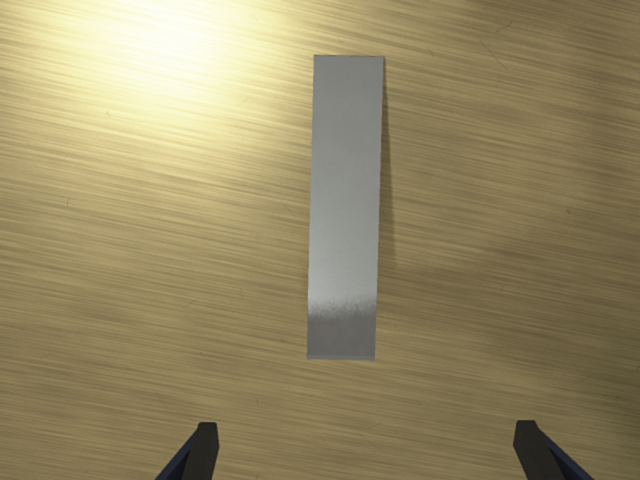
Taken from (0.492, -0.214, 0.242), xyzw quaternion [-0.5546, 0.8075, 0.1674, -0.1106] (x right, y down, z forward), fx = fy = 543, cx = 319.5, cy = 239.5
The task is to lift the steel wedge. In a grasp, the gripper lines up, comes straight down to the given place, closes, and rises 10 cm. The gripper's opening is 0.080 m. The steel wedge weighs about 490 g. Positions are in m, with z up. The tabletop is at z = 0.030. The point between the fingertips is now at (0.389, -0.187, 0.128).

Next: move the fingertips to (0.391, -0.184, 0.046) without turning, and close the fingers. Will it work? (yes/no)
yes
